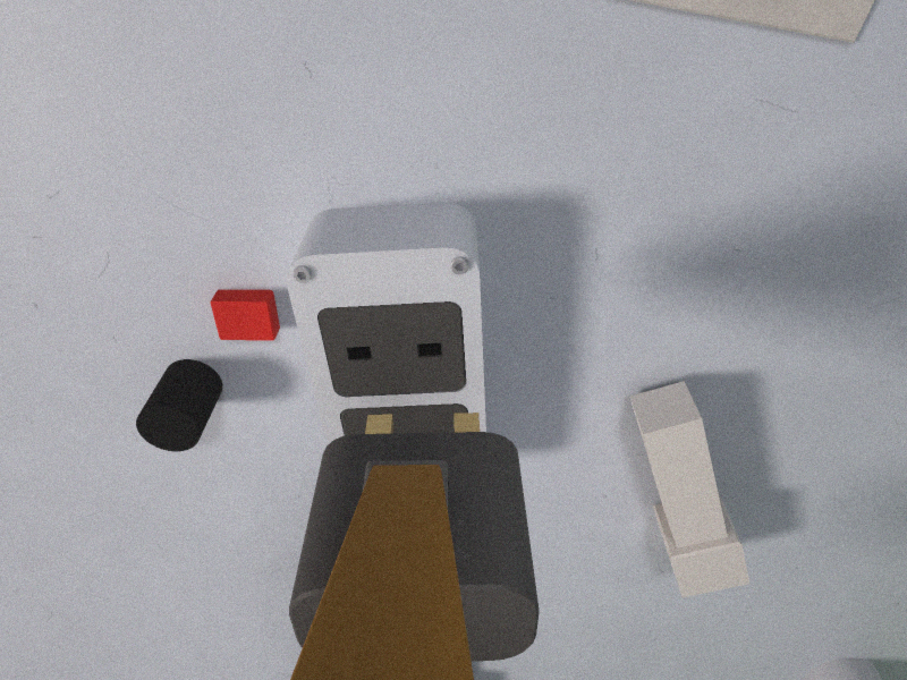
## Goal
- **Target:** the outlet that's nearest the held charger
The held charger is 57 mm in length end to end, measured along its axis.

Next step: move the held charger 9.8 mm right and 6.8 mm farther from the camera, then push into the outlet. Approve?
Not yet. That move goes the wrong way. Roll the held charger 2.7° counterclockwise, as seen from its rear end. Shift the held charger 9.8 mm left and 6.8 mm farther from the camera. Then slide it straight in.
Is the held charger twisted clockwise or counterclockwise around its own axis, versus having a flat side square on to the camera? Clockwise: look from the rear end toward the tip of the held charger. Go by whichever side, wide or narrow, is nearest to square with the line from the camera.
Counterclockwise
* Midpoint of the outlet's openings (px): (394, 352)
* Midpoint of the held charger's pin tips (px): (423, 418)
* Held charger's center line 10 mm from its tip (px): (422, 446)
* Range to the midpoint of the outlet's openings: 19.2 cm
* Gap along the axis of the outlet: 36.2 mm
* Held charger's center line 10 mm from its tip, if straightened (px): (422, 446)
